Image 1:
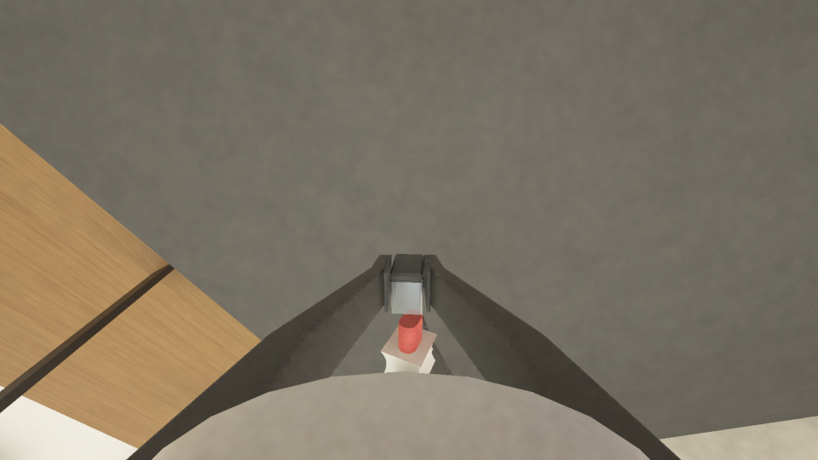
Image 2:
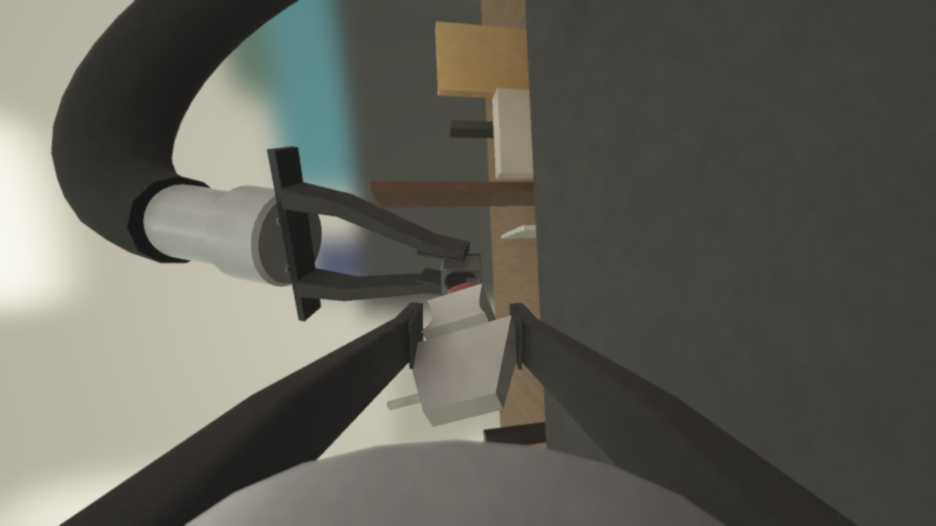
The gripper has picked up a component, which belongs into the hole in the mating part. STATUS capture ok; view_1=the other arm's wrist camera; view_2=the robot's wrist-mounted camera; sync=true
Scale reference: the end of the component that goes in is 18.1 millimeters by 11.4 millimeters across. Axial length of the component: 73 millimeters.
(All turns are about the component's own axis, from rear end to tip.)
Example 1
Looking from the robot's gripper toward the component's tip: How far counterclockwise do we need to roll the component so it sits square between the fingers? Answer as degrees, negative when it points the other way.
-20
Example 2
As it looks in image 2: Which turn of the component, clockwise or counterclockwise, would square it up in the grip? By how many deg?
clockwise, 20°
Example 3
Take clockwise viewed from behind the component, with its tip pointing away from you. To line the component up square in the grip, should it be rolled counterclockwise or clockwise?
clockwise
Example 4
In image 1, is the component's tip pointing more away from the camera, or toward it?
toward
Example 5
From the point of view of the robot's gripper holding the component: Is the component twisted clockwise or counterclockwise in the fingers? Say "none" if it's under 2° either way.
counterclockwise
